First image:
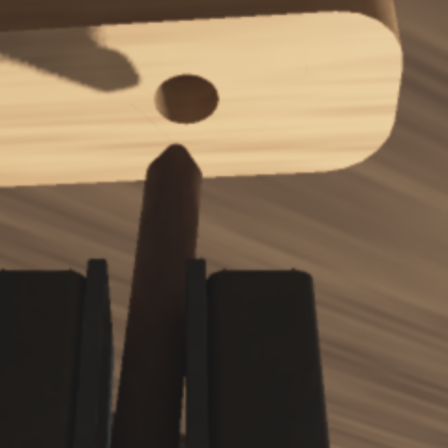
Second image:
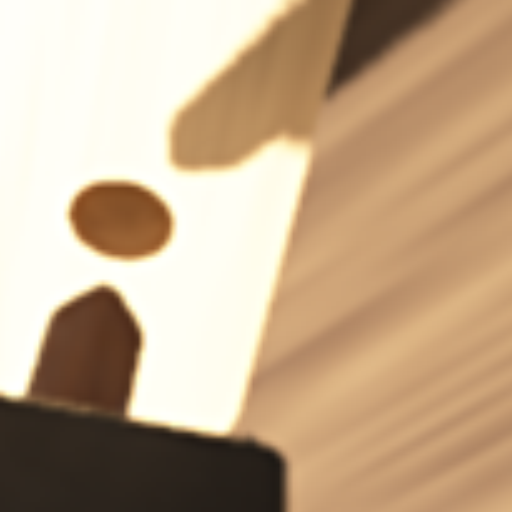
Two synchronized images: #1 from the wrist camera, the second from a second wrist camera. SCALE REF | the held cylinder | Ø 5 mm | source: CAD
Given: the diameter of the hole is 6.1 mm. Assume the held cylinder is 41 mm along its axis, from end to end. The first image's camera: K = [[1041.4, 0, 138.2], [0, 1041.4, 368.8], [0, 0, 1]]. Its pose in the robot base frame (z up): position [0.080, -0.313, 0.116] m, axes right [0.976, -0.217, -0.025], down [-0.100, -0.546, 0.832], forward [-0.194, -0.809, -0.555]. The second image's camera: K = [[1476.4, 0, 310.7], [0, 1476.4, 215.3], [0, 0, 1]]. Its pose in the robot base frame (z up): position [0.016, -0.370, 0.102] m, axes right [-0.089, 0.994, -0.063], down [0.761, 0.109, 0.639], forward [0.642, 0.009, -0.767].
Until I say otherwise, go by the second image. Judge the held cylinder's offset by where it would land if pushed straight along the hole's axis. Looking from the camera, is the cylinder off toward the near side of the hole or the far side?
Near side

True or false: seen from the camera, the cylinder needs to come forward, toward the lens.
False

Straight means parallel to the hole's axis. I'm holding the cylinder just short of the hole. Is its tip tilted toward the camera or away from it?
Away from the camera.

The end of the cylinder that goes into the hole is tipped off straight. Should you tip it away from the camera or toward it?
toward

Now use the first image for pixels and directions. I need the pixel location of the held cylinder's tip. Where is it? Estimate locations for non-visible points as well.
(176, 151)

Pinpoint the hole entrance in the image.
(186, 99)

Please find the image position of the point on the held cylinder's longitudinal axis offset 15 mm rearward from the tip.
(162, 283)

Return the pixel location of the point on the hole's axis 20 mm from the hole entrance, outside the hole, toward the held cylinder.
(186, 265)

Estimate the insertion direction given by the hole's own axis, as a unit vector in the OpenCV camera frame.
[0.02, -0.83, 0.55]

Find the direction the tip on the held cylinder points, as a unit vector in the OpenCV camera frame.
[0.10, -0.83, 0.54]

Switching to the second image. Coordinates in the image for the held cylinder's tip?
(105, 296)

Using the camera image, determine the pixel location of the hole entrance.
(121, 221)

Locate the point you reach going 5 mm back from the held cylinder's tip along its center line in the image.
(88, 361)

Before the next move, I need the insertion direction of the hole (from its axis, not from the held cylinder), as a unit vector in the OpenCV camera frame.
[0.06, -0.64, 0.77]

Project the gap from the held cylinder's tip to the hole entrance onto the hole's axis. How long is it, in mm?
6.9 mm

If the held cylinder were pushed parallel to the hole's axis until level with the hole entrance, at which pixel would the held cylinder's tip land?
(127, 210)

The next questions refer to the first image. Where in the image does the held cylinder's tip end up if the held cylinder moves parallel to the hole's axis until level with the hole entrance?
(177, 98)
